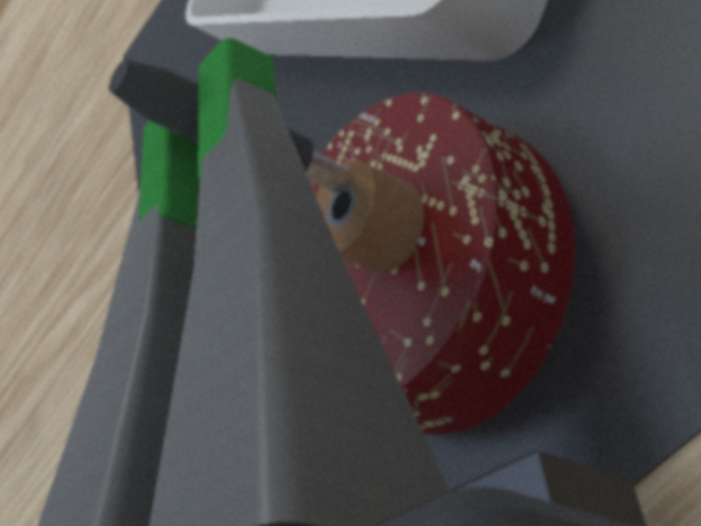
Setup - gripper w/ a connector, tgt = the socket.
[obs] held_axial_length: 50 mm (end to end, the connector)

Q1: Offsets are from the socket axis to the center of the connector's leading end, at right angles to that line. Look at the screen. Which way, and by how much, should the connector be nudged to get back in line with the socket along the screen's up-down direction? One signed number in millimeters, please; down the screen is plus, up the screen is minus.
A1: +4 mm
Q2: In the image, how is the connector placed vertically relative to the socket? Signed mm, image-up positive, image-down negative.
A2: +4 mm
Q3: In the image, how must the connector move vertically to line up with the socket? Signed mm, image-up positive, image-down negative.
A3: -4 mm
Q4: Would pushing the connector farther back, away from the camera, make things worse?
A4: Yes
